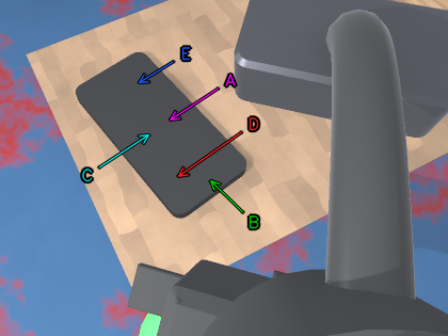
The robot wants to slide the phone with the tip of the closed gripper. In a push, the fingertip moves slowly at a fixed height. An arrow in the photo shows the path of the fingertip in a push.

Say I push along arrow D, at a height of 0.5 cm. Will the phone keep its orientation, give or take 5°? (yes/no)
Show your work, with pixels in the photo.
The push goes from [241, 132] to [178, 176].
In the photo, it goes mostly left.
The center of mass is at [157, 128].
The push's line passes below the center of mass.
Pushing left, below the center of mass, turns it clockwise.
Answer: no
